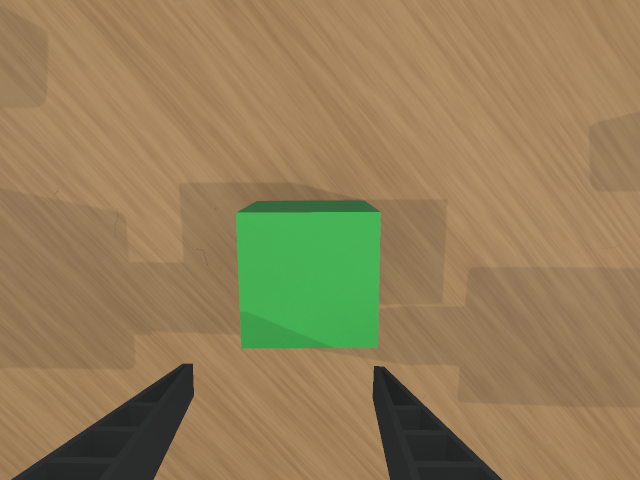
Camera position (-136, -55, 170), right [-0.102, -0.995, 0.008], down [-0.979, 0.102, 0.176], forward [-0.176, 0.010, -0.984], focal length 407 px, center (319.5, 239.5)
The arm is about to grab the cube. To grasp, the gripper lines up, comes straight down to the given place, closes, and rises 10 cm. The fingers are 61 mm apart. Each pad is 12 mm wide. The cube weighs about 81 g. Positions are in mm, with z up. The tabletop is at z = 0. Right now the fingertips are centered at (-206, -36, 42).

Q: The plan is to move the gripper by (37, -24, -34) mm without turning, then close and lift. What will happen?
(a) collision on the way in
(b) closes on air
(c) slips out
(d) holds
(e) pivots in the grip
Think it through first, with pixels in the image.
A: Open fingertips: (262, 247) and (412, 249)
Their height above the table: 8 mm
Way in: a finger hits the cube at (237, 250).
Answer: a
